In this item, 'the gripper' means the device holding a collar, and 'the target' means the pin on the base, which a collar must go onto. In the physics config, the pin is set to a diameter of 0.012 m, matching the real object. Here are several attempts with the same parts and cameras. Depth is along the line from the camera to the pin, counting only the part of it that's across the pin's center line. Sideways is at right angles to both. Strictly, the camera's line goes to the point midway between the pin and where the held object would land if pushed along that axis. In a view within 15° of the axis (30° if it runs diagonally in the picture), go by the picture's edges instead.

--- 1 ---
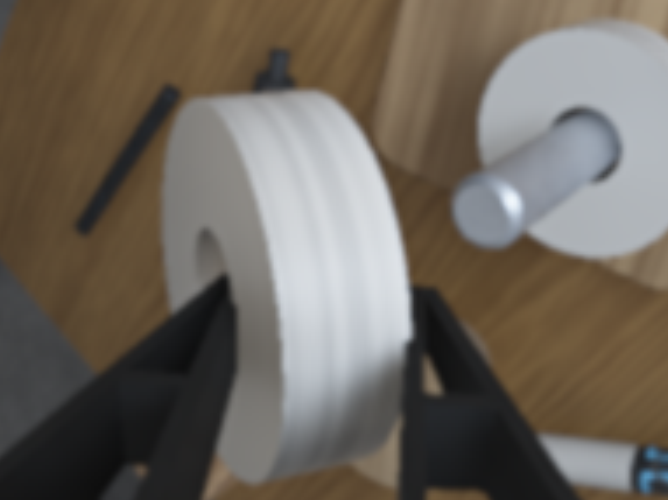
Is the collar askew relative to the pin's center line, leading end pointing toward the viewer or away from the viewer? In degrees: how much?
toward, 25°
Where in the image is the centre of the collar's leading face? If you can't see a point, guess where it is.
[324, 276]
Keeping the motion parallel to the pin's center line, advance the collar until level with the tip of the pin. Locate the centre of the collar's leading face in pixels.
[477, 183]
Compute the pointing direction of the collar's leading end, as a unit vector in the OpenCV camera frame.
[0.87, -0.09, 0.48]
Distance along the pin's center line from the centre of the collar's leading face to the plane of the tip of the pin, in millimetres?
40.6 mm

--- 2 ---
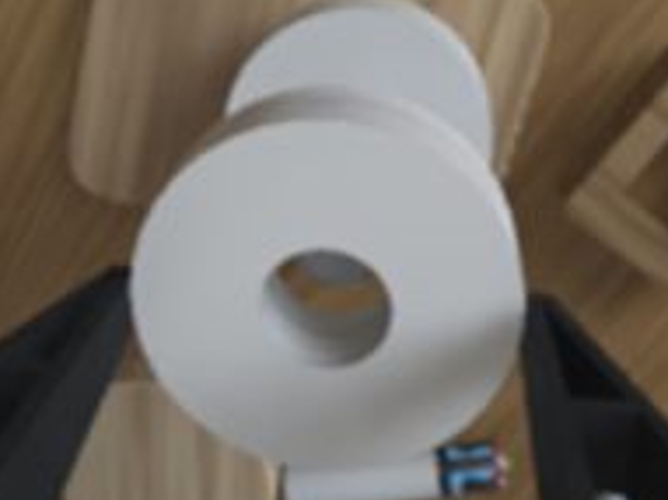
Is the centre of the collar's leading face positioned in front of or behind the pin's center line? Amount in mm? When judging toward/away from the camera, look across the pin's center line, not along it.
0.0 mm
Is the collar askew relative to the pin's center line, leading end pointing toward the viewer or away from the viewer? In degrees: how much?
0°
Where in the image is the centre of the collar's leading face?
[334, 258]
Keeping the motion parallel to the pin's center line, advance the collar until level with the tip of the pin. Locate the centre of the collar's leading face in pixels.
[336, 249]
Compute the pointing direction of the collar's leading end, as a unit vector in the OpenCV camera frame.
[0.00, -0.32, 0.95]
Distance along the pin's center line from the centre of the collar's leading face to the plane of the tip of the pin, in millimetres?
2.7 mm

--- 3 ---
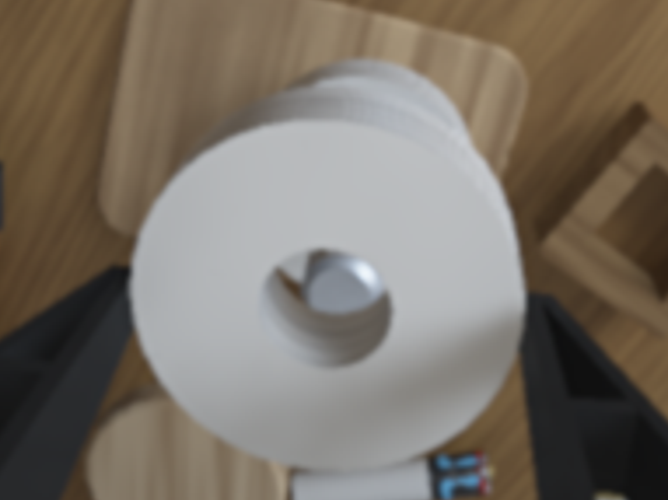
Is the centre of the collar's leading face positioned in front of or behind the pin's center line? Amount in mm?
in front, 16.2 mm
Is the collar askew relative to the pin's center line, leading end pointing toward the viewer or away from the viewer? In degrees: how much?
0°
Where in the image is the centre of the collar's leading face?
[334, 258]
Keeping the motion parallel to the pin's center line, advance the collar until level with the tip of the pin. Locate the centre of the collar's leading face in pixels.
[347, 194]
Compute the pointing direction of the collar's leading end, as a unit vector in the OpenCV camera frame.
[0.00, -0.32, 0.95]
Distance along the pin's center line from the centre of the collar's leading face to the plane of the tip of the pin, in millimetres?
22.0 mm

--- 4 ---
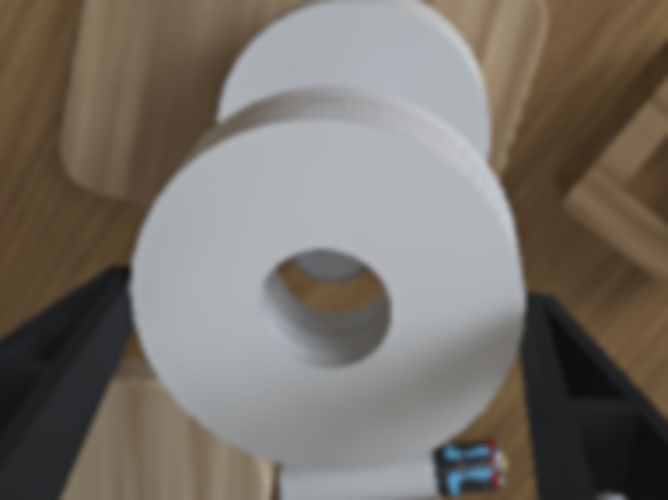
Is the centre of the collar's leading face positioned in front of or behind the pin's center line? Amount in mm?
behind, 1.6 mm
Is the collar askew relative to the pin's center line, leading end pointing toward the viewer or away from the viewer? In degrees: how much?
0°
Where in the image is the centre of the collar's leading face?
[335, 259]
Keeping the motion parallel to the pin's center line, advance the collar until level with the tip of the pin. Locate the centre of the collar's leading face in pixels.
[335, 257]
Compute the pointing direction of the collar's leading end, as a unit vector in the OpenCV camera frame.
[0.00, -0.32, 0.95]
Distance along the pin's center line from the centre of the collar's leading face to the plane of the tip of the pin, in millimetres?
0.4 mm

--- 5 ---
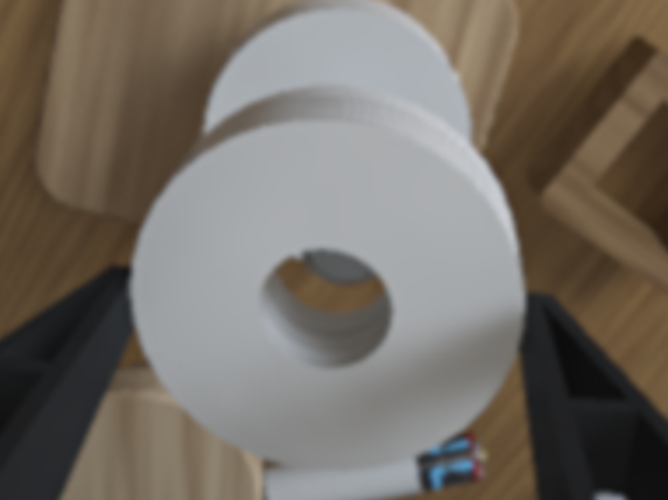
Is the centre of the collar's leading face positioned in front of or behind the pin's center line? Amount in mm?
in front, 0.1 mm
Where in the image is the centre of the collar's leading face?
[334, 258]
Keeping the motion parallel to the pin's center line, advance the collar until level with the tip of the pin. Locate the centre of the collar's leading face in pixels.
[334, 247]
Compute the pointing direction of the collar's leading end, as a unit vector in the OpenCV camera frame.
[0.00, -0.32, 0.95]
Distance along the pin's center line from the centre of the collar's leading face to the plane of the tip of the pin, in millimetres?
3.6 mm
